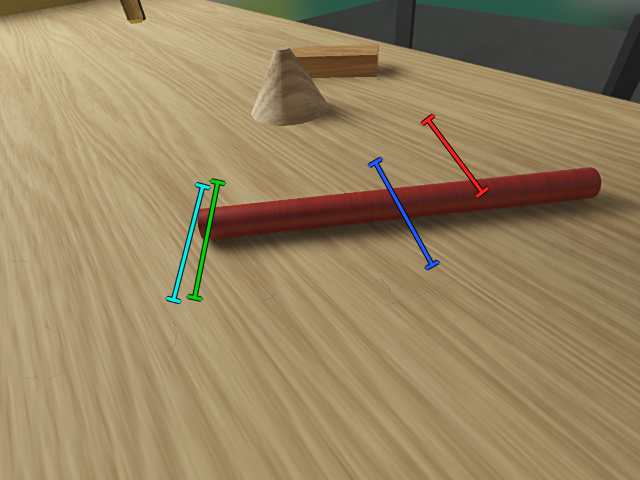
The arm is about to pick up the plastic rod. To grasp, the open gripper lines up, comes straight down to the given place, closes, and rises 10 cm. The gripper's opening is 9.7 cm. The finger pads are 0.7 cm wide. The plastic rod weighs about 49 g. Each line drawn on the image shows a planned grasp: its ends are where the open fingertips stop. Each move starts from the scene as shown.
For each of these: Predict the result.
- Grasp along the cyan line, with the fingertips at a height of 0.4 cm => The fingers miss it, and close on air.
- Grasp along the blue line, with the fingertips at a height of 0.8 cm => It's held firmly, and lifts cleanly.
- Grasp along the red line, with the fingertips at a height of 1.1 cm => A finger hits the plastic rod on the way in.
